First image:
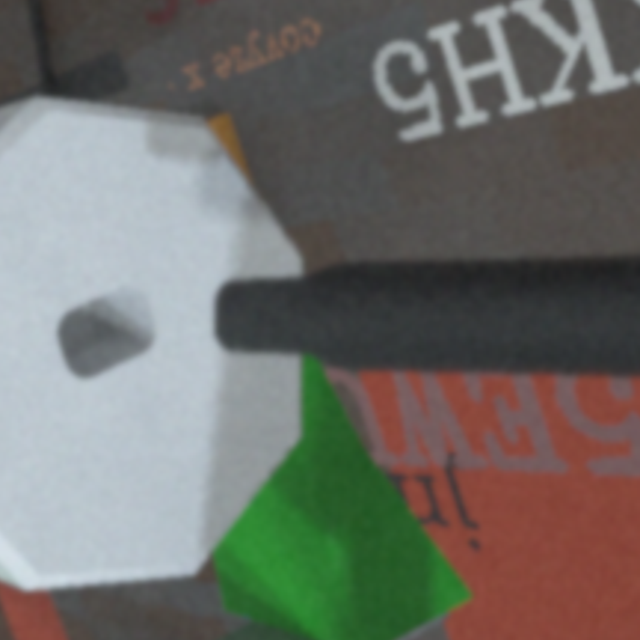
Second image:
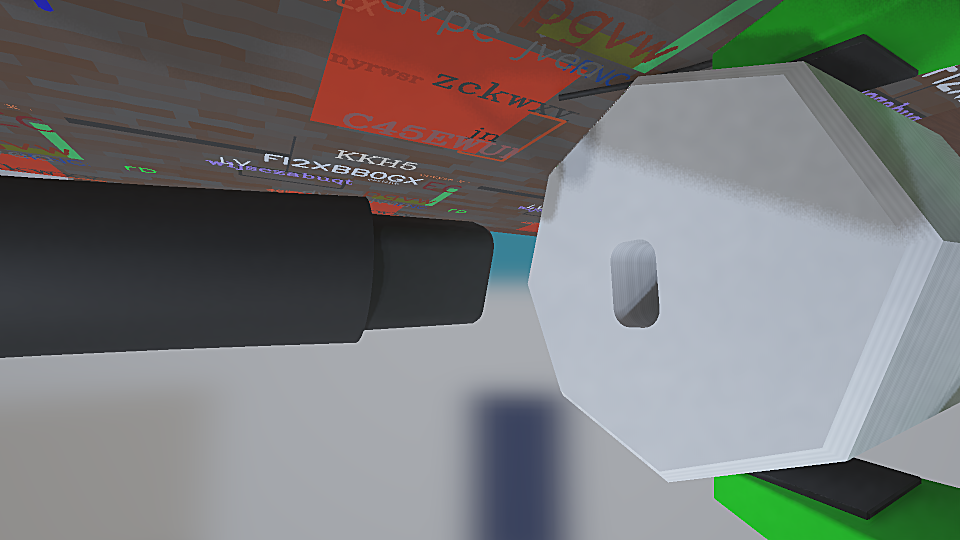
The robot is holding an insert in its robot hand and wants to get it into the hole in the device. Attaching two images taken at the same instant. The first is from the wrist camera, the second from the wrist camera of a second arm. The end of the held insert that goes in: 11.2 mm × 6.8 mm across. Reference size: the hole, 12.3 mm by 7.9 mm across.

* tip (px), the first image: (260,316)
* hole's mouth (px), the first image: (107,331)
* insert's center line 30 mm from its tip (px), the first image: (520,316)
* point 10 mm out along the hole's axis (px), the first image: (158,332)
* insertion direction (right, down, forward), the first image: [-0.48, 0.01, 0.88]
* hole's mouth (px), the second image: (633,283)
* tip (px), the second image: (474,272)
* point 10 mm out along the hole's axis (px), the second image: (581,284)
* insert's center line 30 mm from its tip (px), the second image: (143,270)
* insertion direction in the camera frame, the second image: [0.86, 0.01, 0.51]
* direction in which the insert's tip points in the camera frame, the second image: [0.86, 0.01, 0.51]
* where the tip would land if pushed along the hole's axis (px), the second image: (626,273)
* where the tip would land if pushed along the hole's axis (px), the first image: (115,316)
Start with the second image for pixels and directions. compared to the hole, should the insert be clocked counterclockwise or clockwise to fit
counterclockwise
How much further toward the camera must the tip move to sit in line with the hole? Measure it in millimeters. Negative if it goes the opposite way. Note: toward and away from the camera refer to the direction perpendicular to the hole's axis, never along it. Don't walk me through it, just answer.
1.2
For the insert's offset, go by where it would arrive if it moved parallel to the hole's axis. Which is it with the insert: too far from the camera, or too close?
Too far from the camera, 1.2 mm.
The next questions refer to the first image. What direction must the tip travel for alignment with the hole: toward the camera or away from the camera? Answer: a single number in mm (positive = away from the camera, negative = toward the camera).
-1.1
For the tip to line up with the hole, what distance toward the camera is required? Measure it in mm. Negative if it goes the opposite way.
1.1
